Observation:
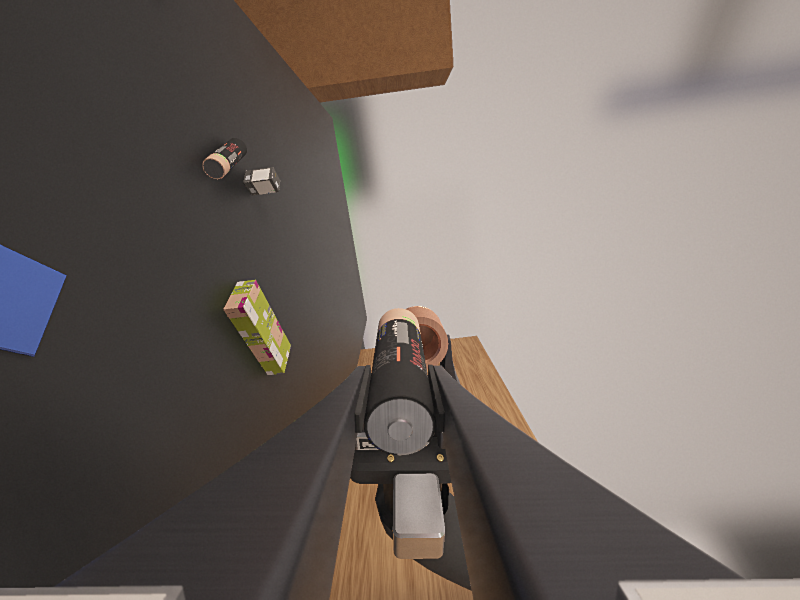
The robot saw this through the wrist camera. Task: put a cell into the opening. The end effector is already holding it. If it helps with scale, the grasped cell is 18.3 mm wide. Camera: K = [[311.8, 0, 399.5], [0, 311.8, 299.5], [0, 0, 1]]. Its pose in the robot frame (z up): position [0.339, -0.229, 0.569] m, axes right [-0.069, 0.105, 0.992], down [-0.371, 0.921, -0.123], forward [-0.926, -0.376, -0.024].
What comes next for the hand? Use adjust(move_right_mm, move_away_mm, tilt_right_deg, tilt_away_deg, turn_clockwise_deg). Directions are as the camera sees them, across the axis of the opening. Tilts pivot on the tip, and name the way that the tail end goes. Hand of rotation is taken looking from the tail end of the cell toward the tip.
adjust(9.2, 15.2, 0, -5, 0)

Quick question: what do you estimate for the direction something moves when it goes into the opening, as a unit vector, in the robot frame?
[-0.82, -0.57, 0.00]

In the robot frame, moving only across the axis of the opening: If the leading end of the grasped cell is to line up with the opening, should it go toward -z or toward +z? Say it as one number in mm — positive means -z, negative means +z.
-9.0

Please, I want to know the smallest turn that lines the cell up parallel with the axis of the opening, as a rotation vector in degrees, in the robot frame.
[0, 0, -5]

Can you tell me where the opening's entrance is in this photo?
(419, 344)

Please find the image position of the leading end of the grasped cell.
(398, 327)

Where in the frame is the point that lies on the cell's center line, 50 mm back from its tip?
(399, 392)

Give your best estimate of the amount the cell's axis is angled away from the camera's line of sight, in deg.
23°

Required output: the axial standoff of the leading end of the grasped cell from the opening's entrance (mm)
15.6 mm

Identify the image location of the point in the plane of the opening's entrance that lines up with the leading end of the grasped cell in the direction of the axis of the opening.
(398, 317)

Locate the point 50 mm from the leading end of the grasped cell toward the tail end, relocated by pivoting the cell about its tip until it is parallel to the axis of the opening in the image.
(398, 378)
